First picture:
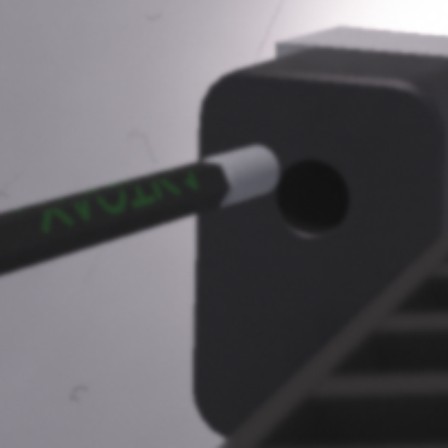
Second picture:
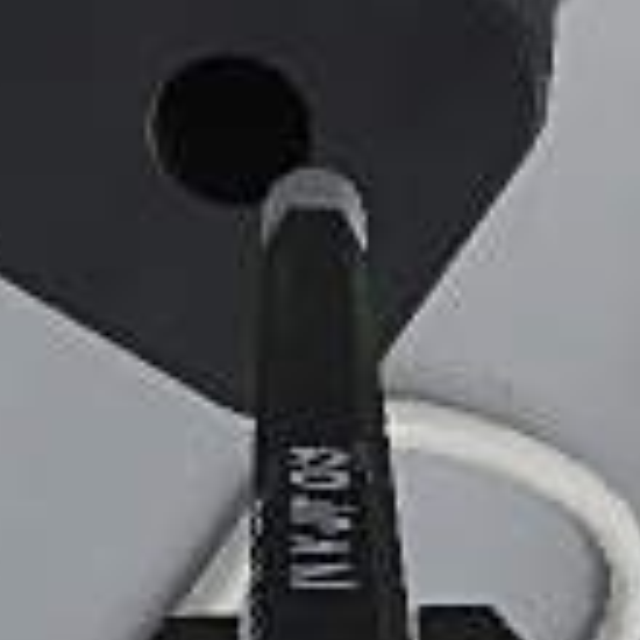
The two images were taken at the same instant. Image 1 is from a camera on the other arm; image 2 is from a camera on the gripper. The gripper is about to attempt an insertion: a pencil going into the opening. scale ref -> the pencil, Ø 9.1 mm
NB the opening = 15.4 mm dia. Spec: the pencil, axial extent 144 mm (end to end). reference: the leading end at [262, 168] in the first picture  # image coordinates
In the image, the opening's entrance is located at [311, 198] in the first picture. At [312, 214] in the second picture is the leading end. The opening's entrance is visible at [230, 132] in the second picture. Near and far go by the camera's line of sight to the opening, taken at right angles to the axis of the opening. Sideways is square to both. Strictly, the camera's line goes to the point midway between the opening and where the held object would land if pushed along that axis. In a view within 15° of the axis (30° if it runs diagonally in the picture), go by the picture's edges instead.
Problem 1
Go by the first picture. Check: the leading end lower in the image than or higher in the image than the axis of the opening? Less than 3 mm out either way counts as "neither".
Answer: Higher

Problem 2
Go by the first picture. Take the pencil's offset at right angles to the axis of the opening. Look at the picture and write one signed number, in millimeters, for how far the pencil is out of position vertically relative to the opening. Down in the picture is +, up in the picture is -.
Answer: -9.6 mm

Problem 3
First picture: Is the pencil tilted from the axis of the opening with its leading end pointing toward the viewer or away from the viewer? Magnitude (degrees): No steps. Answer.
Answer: 10 deg toward

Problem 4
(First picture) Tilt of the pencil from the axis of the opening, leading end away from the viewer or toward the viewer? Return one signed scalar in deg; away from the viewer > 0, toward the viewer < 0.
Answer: -10

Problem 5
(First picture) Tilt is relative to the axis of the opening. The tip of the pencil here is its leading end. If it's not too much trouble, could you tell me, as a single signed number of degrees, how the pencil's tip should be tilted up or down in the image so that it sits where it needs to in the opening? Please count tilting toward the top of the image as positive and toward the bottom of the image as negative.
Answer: +7°

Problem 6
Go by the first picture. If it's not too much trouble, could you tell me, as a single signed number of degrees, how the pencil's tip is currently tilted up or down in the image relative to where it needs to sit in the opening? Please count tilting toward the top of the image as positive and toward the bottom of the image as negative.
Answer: -7°

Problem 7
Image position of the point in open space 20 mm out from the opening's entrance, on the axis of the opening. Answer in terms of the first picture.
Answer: [266, 224]

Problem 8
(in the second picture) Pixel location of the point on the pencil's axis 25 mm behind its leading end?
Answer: [315, 282]

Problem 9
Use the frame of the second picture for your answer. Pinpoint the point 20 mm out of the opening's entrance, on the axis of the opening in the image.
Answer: [200, 214]

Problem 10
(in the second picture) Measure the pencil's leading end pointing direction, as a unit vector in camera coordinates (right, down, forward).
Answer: [0.02, -0.29, 0.96]

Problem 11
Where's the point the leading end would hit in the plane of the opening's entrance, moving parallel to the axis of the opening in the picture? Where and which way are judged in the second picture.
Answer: [329, 152]

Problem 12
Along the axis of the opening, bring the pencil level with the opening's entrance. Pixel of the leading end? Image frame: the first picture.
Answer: [296, 152]

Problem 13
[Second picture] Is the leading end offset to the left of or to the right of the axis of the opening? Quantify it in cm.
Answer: 0.97 cm right

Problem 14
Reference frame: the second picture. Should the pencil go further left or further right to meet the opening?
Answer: left

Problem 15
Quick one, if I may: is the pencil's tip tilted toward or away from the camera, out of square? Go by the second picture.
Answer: Away

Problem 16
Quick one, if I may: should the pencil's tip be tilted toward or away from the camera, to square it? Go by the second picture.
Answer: Toward
